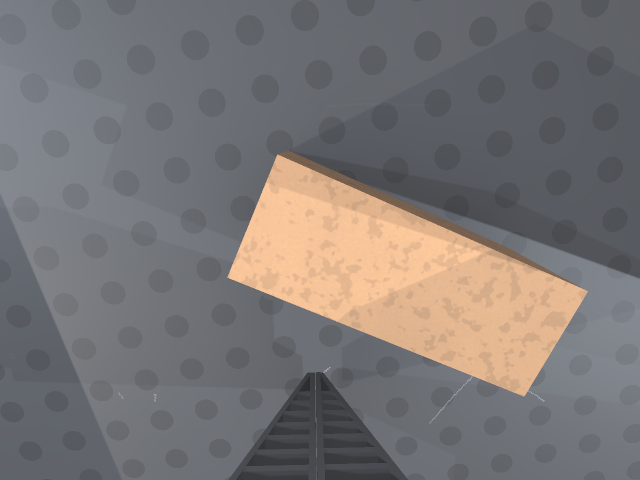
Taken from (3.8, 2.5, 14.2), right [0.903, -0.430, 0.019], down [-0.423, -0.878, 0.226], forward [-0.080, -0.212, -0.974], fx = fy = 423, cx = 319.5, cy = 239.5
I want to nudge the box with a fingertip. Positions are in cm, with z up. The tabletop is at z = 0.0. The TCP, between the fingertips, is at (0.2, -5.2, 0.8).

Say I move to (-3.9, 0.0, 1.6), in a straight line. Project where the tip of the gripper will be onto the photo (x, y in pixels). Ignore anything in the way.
(127, 324)

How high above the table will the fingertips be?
1.6 cm

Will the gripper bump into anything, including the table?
No.

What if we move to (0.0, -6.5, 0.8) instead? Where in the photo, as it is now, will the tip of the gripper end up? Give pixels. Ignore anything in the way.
(324, 420)

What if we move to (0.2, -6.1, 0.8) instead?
(326, 409)
